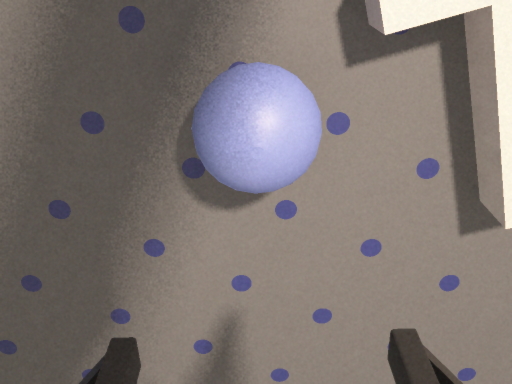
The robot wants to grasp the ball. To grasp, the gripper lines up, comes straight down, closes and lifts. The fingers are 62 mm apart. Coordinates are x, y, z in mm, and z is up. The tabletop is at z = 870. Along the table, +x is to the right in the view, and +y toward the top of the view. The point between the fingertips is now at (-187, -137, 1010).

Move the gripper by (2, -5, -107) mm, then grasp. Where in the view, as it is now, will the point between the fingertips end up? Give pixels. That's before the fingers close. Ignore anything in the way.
(262, 181)

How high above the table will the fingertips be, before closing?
32 mm

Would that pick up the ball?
No

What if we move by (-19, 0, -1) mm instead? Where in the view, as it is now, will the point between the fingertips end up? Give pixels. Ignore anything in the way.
(185, 346)

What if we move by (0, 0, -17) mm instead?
(262, 303)

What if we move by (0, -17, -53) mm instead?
(259, 277)
